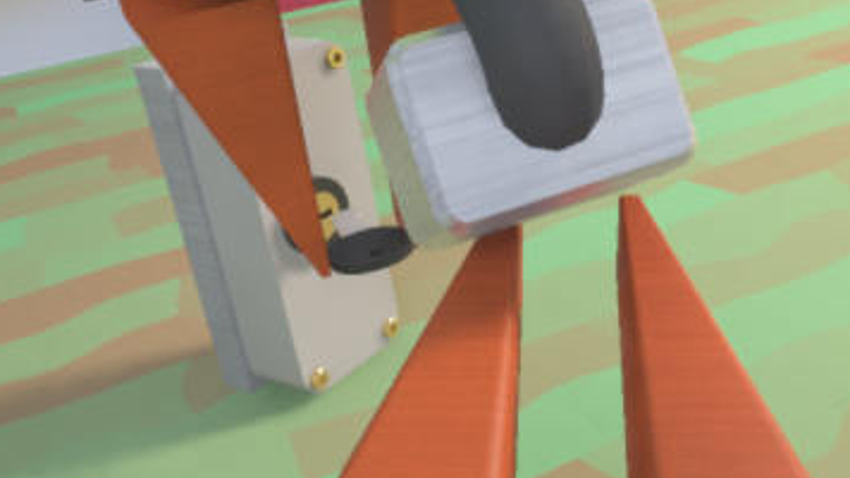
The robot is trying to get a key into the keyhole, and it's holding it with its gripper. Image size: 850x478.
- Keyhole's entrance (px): (321, 216)
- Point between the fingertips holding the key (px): (364, 247)
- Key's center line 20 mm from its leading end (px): (359, 235)
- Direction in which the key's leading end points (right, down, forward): [-0.40, -0.32, 0.86]
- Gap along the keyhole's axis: 7.9 mm
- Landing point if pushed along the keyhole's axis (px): (324, 210)
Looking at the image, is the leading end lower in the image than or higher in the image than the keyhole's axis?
Higher
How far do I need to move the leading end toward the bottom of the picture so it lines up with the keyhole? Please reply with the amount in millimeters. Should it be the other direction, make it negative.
2.1
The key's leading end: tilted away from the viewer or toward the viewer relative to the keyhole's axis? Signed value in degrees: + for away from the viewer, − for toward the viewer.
30.0
